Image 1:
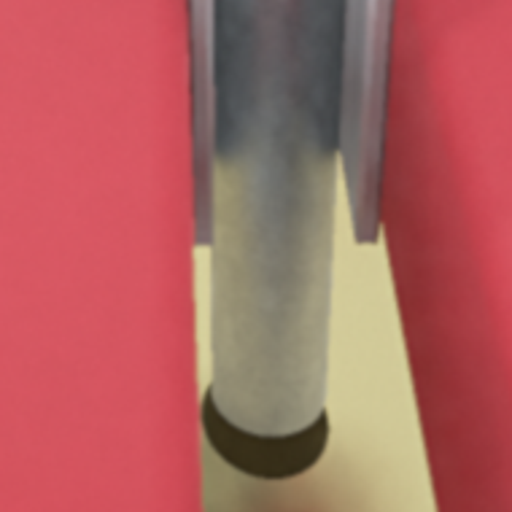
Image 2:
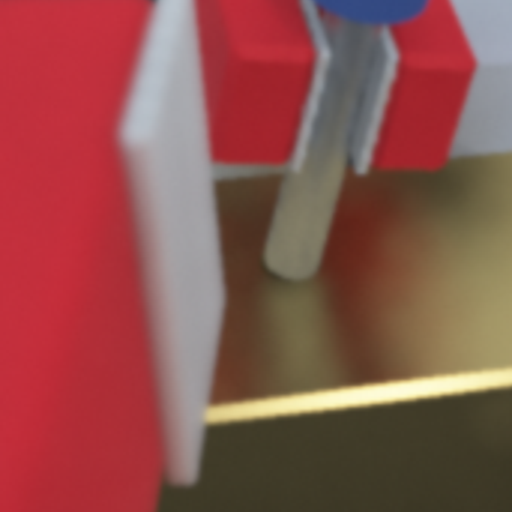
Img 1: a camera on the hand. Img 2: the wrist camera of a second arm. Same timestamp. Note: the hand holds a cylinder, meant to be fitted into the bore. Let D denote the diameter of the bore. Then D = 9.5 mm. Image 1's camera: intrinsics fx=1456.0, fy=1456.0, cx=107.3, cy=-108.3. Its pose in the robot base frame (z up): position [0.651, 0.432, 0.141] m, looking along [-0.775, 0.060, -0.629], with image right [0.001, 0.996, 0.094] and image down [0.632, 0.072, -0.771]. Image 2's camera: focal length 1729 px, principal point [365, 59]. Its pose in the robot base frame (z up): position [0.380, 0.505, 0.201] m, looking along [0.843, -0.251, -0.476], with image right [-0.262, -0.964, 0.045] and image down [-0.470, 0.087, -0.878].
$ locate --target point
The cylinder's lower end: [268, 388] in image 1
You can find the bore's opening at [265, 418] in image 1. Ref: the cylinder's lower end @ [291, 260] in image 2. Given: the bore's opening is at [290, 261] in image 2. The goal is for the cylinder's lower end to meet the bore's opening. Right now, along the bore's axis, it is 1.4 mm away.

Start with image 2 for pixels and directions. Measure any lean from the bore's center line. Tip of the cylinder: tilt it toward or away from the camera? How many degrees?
Toward, 7.0°
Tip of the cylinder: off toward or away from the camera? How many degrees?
Away, 7.0°
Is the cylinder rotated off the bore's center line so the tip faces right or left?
Left
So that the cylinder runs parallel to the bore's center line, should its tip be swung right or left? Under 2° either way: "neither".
Right
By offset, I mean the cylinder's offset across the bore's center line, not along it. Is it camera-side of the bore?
Yes.
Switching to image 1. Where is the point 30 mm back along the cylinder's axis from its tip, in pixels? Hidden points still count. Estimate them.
[275, 55]
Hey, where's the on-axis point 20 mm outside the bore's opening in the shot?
[315, 248]
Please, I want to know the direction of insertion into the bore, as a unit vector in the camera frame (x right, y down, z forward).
[-0.09, 0.77, 0.63]
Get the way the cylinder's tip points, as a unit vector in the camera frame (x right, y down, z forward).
[0.04, 0.86, 0.50]
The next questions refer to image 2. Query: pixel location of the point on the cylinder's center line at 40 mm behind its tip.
[345, 51]
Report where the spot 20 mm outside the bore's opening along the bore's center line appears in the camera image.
[293, 151]
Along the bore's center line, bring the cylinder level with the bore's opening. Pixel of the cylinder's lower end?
[291, 267]
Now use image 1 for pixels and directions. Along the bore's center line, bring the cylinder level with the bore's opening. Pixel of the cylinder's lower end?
[265, 398]
